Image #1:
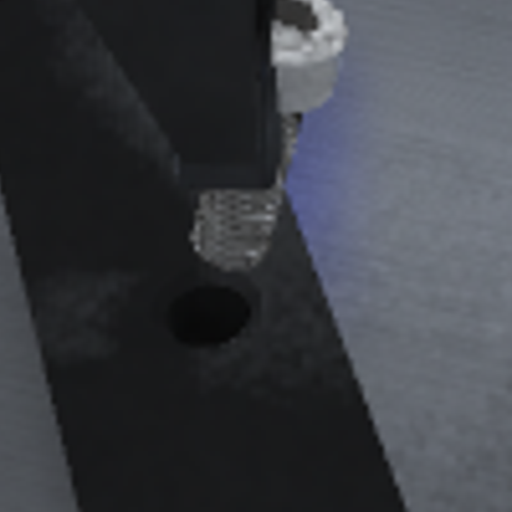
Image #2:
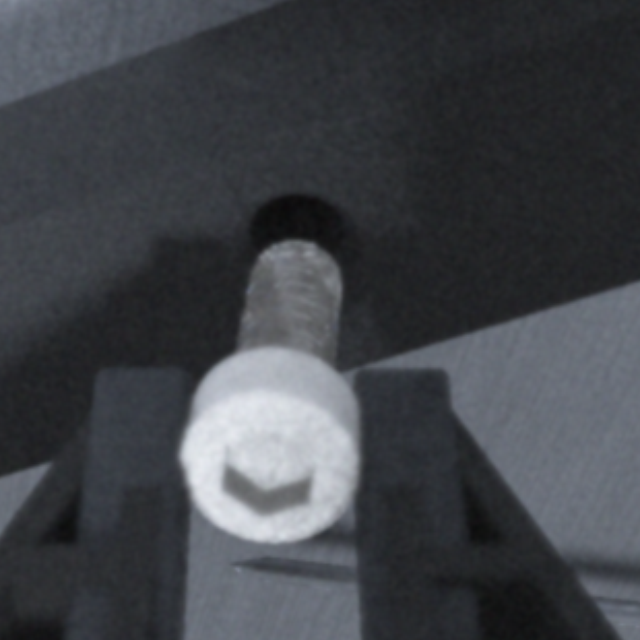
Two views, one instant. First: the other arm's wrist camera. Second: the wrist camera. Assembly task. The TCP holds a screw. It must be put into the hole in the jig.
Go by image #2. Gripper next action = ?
Tilt the screw's tail end 4 deg to the right and 15 deg further from the camera, pivoting on its leading end. Shift the screw 3 mm further from the camera. Then guide it straight in.
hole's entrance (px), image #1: (206, 306)
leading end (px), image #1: (230, 244)
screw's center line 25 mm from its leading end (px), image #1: (274, 52)
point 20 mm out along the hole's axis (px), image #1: (184, 166)
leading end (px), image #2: (296, 280)
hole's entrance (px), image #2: (296, 240)
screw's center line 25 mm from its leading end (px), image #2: (273, 439)
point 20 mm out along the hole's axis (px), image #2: (299, 399)
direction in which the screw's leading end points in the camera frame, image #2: [0.08, -0.38, 0.92]
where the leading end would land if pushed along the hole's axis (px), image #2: (295, 212)
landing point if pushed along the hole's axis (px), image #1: (238, 307)

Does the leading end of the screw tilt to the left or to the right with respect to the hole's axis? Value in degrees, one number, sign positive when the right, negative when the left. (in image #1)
-15

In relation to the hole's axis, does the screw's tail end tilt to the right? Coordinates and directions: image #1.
yes
